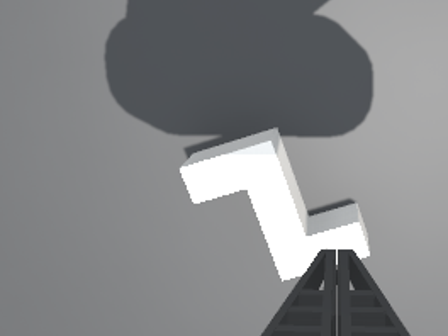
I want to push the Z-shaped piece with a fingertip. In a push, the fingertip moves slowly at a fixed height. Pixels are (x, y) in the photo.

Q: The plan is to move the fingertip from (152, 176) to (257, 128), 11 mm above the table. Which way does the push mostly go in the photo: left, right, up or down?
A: right

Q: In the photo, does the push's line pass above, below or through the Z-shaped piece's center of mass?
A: Above it

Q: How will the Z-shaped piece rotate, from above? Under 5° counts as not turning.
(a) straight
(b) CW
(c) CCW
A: b
